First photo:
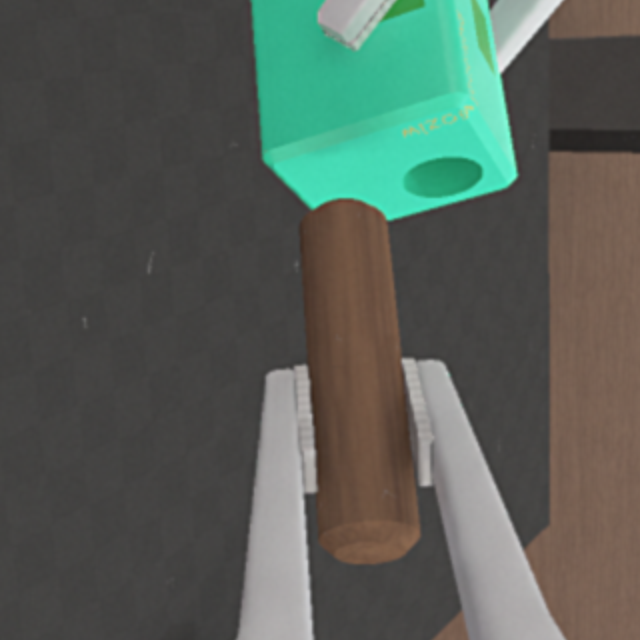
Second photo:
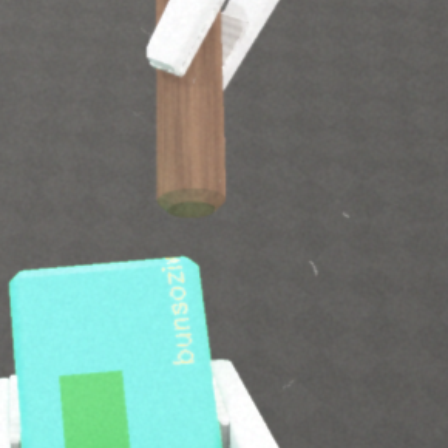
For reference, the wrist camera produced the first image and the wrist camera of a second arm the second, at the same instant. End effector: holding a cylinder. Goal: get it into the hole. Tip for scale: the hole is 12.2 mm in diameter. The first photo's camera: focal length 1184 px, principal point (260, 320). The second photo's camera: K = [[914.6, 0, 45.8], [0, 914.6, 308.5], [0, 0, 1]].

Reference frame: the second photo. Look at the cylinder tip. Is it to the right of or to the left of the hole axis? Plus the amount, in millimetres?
20.9 mm right
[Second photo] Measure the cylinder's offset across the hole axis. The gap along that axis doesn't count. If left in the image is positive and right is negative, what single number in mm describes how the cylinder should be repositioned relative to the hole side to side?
+20.9 mm
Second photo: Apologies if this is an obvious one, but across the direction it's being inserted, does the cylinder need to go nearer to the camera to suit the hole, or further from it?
nearer
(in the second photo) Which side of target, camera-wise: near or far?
Far.
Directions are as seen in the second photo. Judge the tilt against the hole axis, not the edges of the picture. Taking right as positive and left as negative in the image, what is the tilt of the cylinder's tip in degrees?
-6°
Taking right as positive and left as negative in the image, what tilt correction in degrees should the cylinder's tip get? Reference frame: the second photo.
6°
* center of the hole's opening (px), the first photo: (442, 177)
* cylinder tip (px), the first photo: (342, 215)
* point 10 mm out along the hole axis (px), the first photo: (451, 236)
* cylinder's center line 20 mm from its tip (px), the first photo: (353, 346)
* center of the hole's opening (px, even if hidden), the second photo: (72, 282)
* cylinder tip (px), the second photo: (191, 210)
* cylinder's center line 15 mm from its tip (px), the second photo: (190, 129)
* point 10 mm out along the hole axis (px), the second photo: (67, 224)
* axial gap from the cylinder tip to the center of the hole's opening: 13.9 mm
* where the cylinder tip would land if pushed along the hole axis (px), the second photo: (201, 286)
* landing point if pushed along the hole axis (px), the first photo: (333, 127)
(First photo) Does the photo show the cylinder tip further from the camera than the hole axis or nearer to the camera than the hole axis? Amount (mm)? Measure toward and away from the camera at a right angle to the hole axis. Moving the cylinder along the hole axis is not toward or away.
18.3 mm nearer
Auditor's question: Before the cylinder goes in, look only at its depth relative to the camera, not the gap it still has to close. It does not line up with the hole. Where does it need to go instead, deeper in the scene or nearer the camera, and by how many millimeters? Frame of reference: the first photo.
Deeper in the scene, 18.3 mm
